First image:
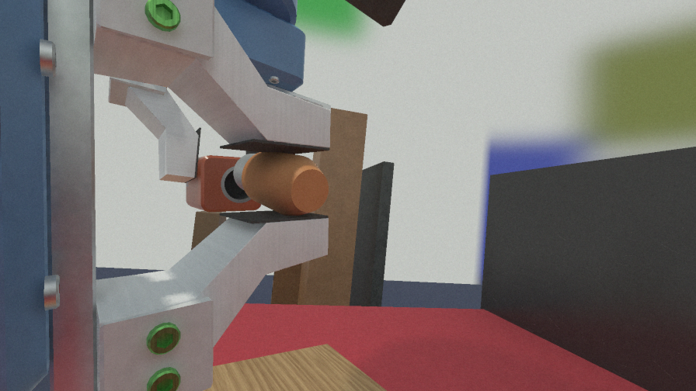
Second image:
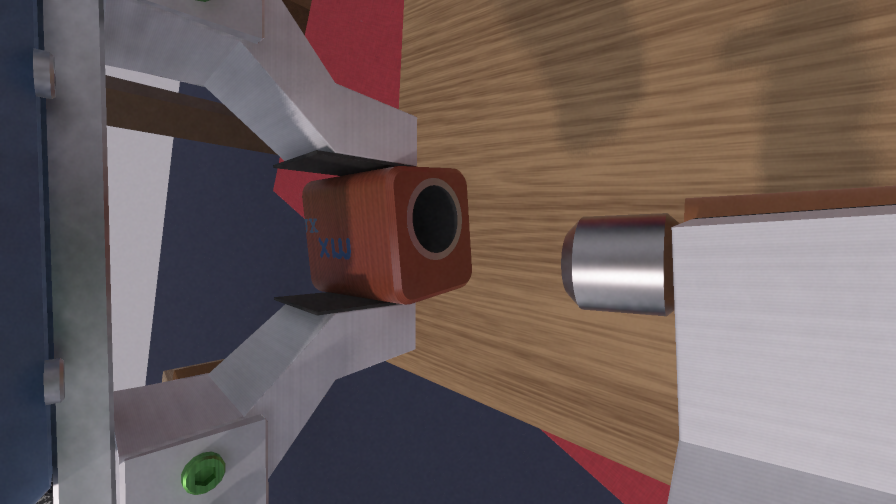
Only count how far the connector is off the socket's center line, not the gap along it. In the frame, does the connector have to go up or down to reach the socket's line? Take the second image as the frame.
It has to go up in the frame.
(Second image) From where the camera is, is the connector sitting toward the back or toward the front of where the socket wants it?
front
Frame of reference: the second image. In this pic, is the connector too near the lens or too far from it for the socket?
Too near
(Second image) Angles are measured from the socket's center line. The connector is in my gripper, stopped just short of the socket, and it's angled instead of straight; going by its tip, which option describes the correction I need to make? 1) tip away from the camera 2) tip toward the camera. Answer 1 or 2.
1
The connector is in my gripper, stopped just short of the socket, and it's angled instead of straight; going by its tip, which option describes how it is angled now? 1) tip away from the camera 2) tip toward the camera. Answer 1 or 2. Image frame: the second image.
2
